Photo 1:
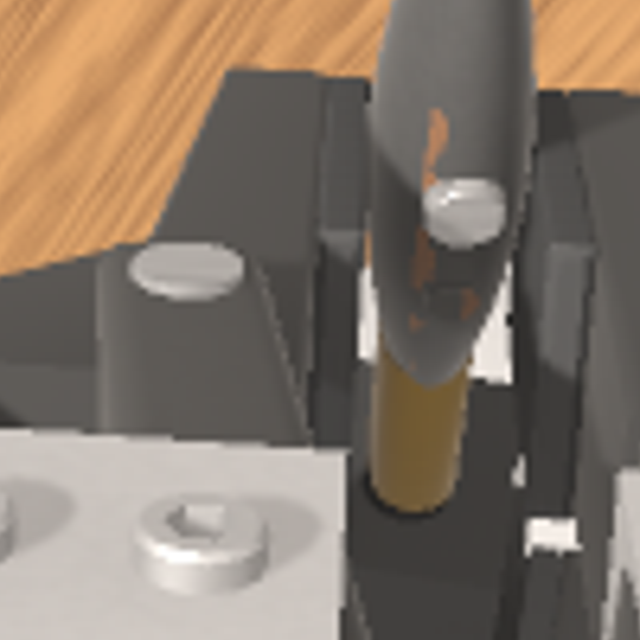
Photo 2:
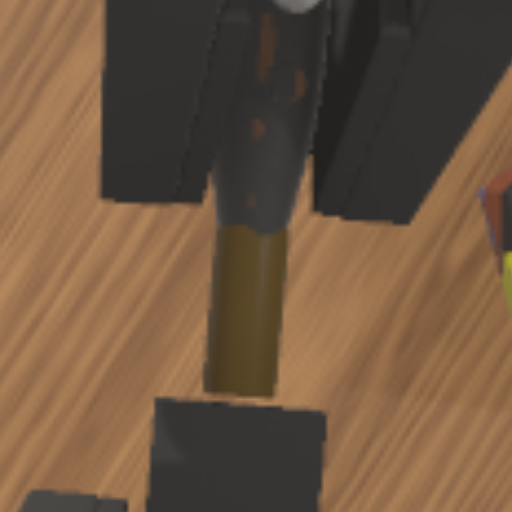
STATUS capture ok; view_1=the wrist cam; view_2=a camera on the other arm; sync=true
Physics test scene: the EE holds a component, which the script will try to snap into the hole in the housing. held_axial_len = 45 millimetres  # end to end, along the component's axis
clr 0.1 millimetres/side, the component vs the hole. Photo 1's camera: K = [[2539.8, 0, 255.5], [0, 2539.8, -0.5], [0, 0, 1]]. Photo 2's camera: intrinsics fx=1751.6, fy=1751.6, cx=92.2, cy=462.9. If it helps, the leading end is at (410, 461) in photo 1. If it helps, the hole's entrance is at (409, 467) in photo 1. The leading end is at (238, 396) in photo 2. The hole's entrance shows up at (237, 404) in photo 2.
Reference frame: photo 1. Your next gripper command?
Turn the component 12.4 degrees clockwise, as seen from its rear end. Then push it straight in.
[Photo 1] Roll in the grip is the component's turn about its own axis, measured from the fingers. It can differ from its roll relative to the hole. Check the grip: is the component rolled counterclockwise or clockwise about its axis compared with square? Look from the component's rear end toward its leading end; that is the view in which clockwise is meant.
counterclockwise
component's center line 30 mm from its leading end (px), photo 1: (451, 113)
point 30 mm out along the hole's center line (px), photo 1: (450, 124)
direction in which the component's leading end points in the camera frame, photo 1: [-0.03, 0.72, 0.69]
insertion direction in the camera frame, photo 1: [-0.03, 0.72, 0.70]
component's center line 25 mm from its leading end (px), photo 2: (265, 69)
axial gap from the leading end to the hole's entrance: 0.6 mm
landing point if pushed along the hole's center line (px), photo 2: (237, 404)
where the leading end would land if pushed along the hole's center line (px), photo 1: (410, 467)
